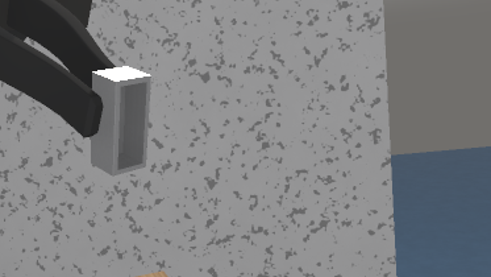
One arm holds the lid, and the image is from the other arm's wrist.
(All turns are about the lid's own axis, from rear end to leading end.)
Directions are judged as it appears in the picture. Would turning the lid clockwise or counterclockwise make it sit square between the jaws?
clockwise

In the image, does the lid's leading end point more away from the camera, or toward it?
toward

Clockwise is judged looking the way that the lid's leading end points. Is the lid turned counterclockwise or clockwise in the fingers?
clockwise

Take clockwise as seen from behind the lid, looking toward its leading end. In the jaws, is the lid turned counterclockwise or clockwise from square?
clockwise

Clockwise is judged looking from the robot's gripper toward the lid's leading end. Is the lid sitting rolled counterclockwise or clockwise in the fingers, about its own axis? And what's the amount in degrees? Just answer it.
clockwise, 4°
